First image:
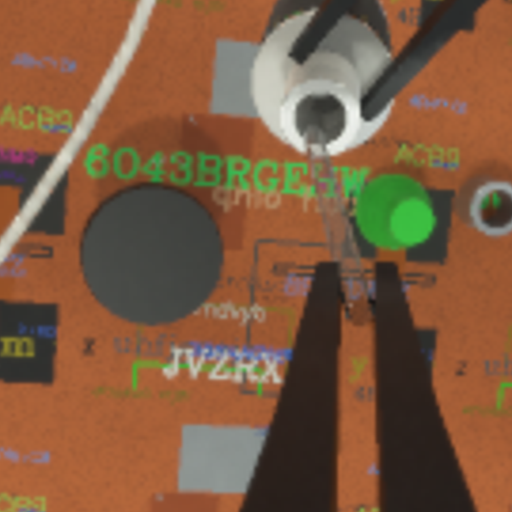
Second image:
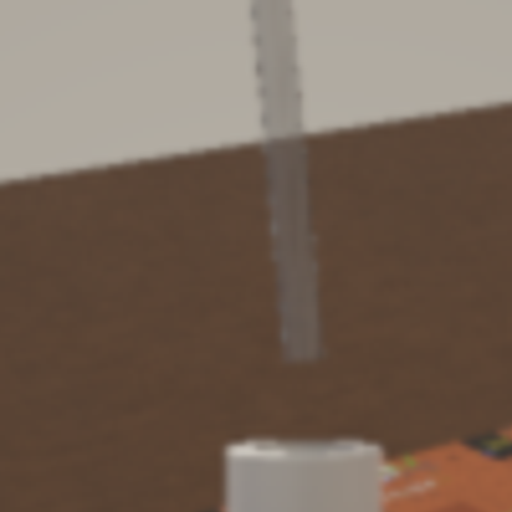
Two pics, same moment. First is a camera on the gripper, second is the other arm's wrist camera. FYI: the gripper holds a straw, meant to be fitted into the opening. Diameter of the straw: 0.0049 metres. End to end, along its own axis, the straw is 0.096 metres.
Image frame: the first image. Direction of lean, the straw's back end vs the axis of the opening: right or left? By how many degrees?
right, 6°
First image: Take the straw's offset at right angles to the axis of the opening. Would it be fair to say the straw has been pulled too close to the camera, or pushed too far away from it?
pushed
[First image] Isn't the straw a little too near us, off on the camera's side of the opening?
No
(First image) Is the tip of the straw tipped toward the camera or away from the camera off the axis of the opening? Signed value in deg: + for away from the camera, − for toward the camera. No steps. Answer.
0
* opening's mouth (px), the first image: (320,118)
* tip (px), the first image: (313,137)
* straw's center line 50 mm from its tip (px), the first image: (333,212)
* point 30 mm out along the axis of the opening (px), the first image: (316,154)
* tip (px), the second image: (304,359)
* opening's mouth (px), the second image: (304,447)
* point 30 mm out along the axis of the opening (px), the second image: (304,194)
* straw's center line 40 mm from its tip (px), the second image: (272,15)
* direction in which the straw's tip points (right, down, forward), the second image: [0.09, 0.97, 0.24]
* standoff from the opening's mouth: 1.06 cm
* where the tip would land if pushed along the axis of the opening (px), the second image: (304,446)
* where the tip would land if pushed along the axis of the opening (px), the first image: (314,125)
